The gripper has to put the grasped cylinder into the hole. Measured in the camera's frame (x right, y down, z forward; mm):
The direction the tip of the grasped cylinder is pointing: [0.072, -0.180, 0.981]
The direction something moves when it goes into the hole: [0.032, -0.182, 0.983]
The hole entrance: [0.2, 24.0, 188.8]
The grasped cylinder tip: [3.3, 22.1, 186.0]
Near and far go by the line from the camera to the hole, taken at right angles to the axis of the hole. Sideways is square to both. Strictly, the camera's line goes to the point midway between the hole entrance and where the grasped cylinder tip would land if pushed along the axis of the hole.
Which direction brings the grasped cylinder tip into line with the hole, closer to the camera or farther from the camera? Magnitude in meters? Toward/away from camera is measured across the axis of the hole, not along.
Farther, 0.0026 m

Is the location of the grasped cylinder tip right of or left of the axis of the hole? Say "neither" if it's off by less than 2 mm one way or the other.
Right

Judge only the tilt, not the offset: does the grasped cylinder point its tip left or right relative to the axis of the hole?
Right
